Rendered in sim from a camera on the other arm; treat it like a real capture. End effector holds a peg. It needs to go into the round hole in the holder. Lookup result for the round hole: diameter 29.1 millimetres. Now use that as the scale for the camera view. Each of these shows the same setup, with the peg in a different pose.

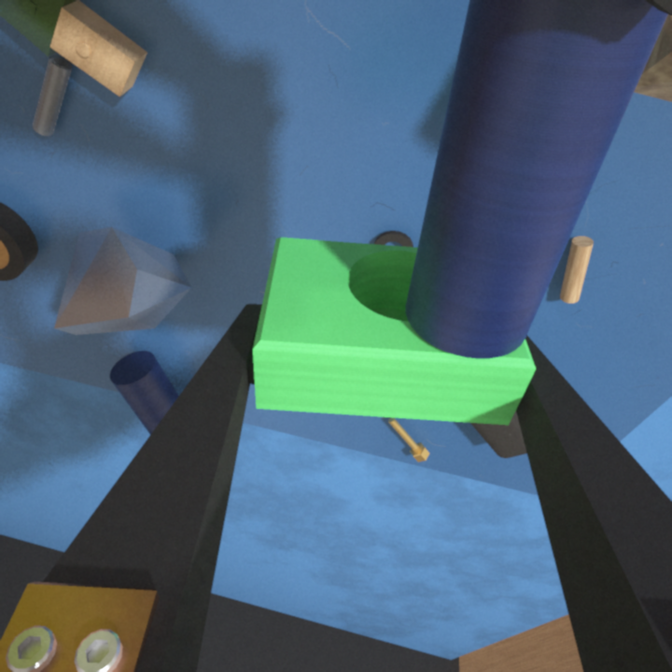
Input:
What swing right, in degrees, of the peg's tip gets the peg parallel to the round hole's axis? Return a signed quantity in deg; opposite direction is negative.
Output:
0
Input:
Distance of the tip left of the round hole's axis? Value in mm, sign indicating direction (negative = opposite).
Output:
-16
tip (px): (465,315)
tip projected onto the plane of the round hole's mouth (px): (464,319)

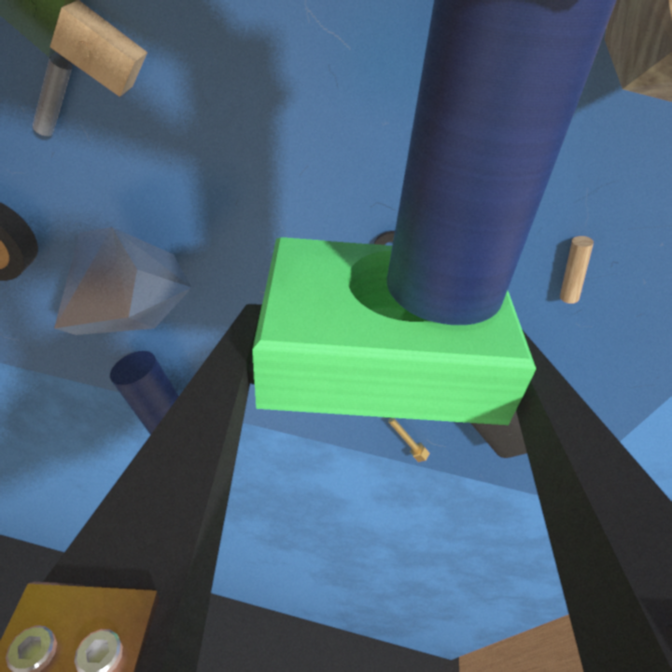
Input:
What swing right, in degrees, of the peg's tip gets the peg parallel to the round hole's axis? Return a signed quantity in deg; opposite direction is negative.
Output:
0
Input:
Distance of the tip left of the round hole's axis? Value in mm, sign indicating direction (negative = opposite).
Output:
-9
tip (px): (444,286)
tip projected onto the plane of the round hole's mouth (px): (442,295)

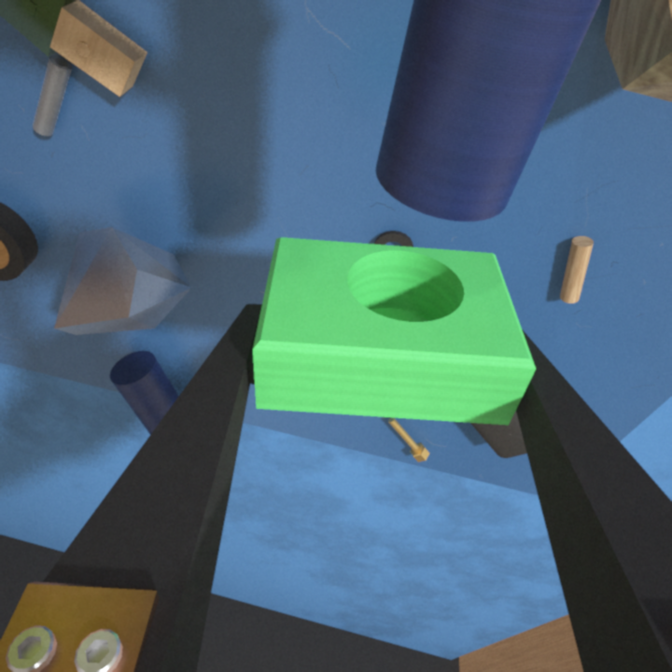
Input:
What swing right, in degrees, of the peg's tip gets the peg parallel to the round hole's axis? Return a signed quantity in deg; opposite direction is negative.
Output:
6
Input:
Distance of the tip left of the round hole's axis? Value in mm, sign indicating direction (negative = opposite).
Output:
-3
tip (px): (442,181)
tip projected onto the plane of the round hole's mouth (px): (417,292)

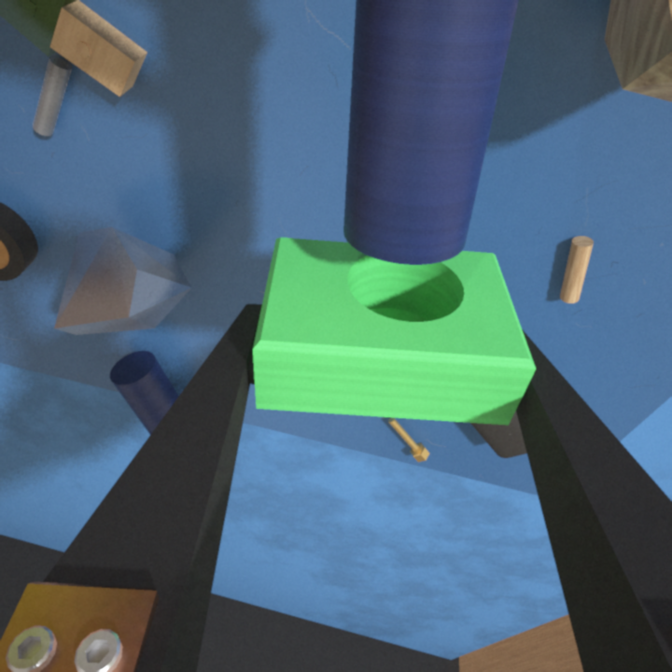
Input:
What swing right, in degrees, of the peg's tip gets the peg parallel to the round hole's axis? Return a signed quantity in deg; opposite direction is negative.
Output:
-3
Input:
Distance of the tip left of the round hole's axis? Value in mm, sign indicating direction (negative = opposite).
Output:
3
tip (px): (404,234)
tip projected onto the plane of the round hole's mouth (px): (395,283)
